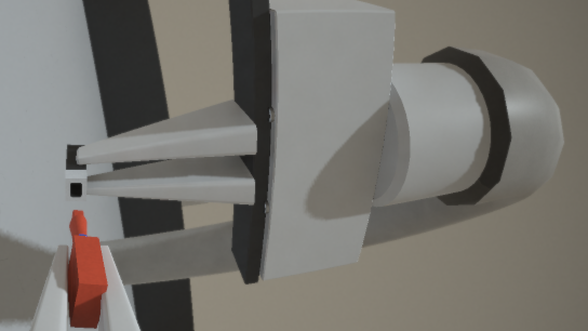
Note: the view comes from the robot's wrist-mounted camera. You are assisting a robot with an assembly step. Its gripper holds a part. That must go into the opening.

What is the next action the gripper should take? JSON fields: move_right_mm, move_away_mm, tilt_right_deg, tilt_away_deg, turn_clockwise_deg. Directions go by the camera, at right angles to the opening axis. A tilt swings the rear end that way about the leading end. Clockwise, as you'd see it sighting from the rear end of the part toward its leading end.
{"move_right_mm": -0.4, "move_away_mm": -2.4, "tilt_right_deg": -4, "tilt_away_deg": 3, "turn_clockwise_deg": -8}
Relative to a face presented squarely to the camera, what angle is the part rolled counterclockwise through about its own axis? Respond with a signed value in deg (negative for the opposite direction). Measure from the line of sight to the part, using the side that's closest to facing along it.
-15
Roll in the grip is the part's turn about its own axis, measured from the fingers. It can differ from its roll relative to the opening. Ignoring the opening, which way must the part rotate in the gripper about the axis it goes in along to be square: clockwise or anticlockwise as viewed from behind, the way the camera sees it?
anticlockwise
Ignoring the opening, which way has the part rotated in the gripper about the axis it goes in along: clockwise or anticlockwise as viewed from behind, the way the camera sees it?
clockwise
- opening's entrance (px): (76, 189)
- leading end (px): (77, 216)
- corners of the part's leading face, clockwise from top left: (72, 209), (83, 210), (81, 223), (70, 222)
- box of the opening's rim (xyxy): [70, 182, 81, 196]
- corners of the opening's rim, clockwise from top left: (70, 182), (81, 183), (81, 196), (70, 196)
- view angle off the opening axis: 30°
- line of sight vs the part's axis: 31°
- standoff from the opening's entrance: 11 mm
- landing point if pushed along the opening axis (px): (77, 196)
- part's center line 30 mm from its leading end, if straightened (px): (76, 286)
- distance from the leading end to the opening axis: 2 mm
